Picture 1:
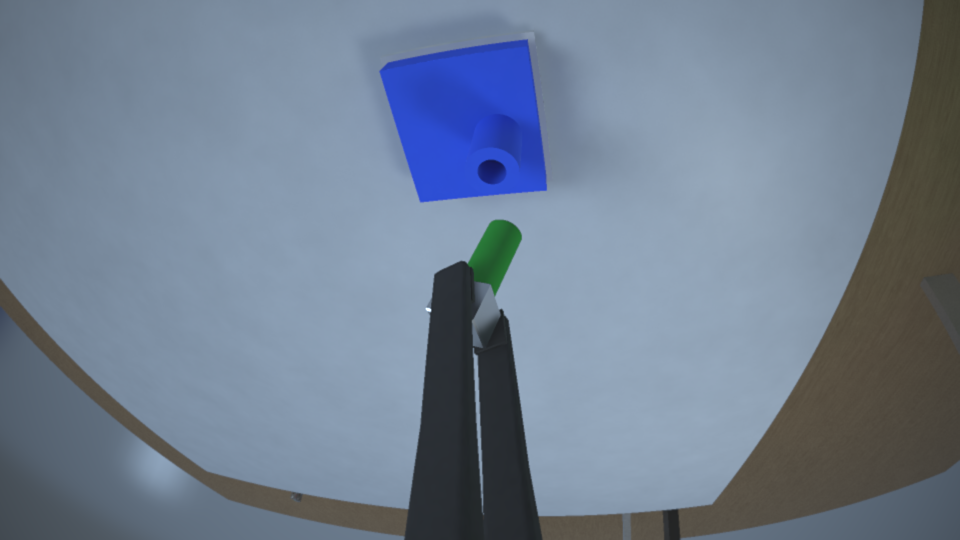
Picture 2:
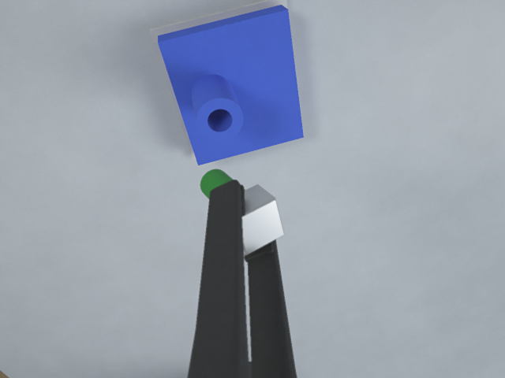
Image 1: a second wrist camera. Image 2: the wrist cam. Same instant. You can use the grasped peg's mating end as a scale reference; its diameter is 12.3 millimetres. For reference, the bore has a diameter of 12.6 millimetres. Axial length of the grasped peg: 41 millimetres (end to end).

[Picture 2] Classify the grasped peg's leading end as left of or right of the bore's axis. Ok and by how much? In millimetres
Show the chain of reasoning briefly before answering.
Tip at (213, 182), bore at (220, 120)
Gap along the axis ≈ 46.5 mm
Pushed straight in, it lands at (203, 131)
Its miss has a component of 18.9 px left
Scale that way ≈ 1.98 px/mm
Offset = 18.9 / 1.98 = 9.5 mm
=> left, 9.5 mm
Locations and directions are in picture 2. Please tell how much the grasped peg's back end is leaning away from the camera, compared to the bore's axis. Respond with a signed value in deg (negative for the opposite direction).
-7
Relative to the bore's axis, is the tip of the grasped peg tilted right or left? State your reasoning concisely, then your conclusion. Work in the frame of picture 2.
Tip at (213, 182)
30 mm back along its center line: (245, 213)
If it were straight, that would be at (222, 229)
The difference has a component of 26.3 px right
At about 2.88 px/mm, that's 26.3 / 2.88 = 9.1 mm
Its back end leans asin(9.1 / 30) = 18° that way, so its tip points left
=> left
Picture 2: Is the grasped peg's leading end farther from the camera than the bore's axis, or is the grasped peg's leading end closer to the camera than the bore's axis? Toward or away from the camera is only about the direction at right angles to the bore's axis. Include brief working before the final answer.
Picture 2: tip at (213, 182), bore at (220, 120)
Picture 1: tip at (506, 230), bore at (491, 172)
Let g be the gap along the axis, d the offset away from picture 2's camera, and s the offset to the right in picture 2
s ≈ -9.5 mm
In picture 2 it looks 23.2 mm out along the axis: 0.43 g + 0.9 d + 0.05 s = 23.2
In picture 1 it looks 18.6 mm out along the axis: 0.52 g - 0.82 d + 0.24 s = 18.6
Solving: g = 46.6 mm, d = 4.1 mm
=> farther
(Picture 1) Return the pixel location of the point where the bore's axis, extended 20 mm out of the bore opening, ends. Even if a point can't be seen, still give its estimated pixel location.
(487, 198)
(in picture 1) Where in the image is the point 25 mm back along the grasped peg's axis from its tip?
(477, 287)
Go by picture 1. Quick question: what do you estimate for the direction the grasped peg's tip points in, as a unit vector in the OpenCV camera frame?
[0.38, -0.74, 0.55]
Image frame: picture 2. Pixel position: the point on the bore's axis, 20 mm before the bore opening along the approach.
(225, 139)
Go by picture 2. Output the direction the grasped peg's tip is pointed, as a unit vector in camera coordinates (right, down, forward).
[-0.45, -0.37, 0.81]
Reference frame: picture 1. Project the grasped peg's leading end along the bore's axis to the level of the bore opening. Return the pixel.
(512, 162)
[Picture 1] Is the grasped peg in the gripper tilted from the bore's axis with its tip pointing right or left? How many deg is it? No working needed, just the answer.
right, 16°
